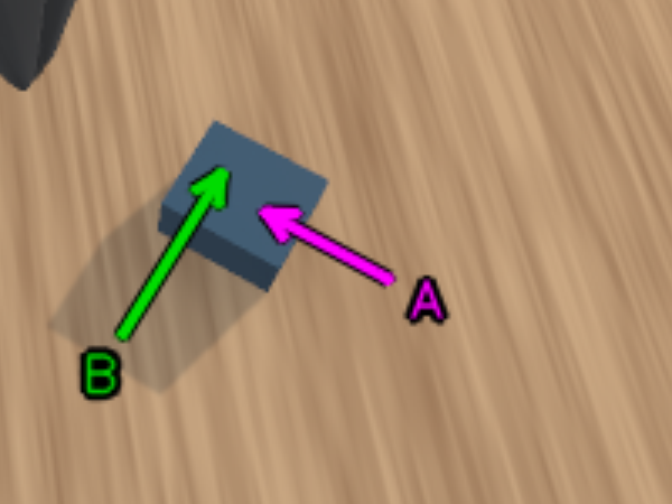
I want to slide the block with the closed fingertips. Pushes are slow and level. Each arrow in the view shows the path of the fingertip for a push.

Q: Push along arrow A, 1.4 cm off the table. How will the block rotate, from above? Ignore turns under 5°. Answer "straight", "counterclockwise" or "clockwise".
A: straight
